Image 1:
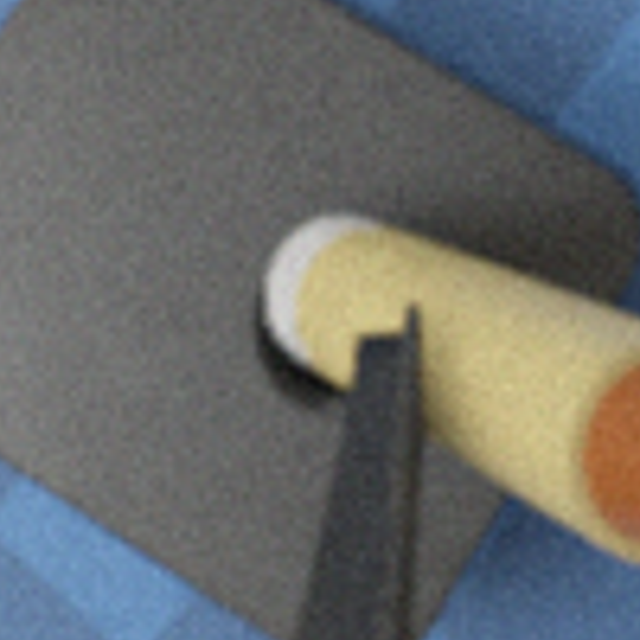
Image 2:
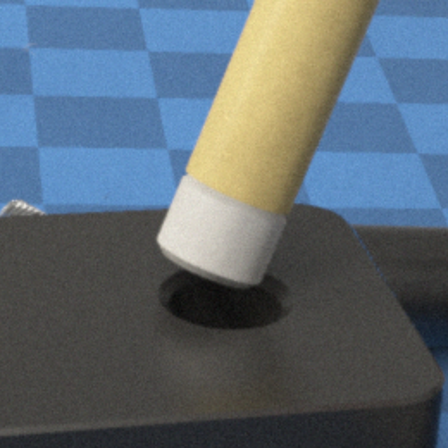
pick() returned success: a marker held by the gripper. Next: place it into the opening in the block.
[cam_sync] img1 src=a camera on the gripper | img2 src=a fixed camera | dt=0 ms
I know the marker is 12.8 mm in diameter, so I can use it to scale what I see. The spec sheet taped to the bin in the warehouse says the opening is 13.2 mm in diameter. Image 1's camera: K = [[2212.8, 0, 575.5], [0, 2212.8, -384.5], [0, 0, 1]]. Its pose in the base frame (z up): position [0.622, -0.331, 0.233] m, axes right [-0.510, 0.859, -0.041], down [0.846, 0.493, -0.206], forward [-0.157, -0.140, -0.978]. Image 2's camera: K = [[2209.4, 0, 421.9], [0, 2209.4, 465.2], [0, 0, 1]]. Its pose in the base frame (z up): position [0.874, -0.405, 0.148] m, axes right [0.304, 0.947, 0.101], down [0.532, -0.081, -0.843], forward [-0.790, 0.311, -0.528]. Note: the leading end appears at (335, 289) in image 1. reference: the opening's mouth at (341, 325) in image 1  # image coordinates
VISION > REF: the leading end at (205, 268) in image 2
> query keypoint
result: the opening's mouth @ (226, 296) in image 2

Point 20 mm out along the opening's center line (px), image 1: (305, 352)
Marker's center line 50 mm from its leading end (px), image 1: (540, 389)
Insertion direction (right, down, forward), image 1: [0.04, 0.21, 0.98]
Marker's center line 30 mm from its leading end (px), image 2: (307, 25)
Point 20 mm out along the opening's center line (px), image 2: (236, 136)
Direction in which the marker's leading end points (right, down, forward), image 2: [-0.40, 0.89, 0.23]
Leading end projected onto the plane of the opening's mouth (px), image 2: (204, 286)
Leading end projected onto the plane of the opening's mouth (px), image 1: (339, 286)
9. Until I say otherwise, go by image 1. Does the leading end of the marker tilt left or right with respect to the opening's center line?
Left
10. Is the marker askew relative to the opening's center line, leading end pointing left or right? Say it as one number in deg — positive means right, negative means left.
-25
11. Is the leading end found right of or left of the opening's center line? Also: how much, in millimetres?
Left, 0.2 mm
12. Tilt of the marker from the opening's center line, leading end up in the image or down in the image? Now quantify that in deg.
Up, 3 degrees
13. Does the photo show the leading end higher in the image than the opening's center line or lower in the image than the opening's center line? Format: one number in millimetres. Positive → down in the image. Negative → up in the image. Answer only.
-3.3
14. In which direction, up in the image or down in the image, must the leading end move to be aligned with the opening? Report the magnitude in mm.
Down, 3.3 mm
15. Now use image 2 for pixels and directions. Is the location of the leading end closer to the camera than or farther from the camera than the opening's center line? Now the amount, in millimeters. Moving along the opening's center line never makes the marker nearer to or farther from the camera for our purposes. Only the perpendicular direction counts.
Farther, 2.1 mm
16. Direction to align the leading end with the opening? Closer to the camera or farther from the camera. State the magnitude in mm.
Closer, 2.1 mm
